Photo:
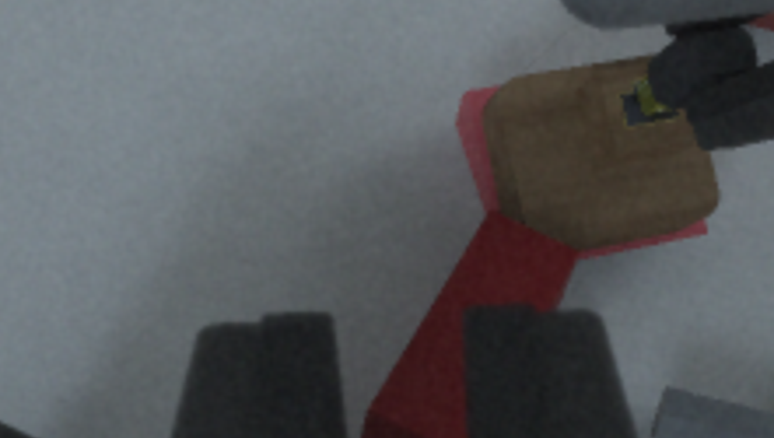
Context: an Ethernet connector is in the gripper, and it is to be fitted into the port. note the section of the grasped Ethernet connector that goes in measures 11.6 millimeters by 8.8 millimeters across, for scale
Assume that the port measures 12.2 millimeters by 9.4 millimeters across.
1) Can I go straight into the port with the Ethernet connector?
Yes. It's lined up and straight, so guide it straight in.
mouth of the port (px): [649, 105]
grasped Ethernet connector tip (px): [664, 95]
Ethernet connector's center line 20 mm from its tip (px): [698, 70]
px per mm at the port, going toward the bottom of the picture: 4.5
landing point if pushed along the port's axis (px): [649, 106]
